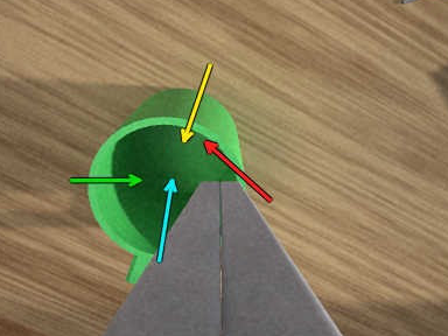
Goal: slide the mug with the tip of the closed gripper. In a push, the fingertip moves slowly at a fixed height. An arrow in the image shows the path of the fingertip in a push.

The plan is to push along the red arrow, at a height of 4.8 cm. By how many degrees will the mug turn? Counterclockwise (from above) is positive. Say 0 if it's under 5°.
38
